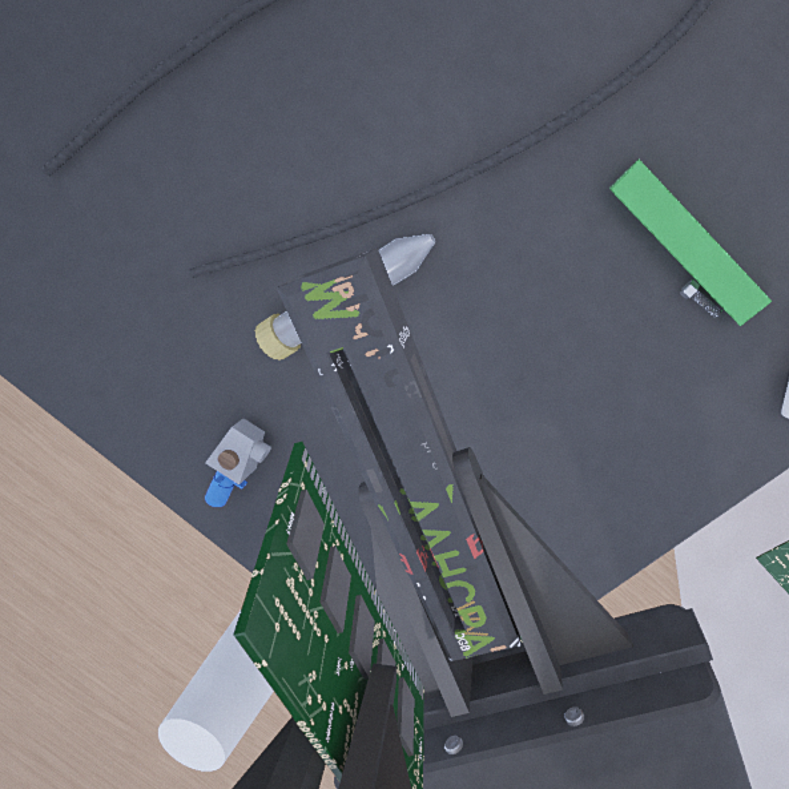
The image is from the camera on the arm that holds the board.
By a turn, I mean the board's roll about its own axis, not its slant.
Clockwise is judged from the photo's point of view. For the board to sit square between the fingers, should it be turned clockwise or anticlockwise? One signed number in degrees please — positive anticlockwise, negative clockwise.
-19
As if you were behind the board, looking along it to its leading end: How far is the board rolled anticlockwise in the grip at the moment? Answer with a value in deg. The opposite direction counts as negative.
19
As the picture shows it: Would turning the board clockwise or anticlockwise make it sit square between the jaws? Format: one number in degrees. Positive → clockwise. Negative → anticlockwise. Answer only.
19
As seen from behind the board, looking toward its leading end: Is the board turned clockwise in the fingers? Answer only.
no
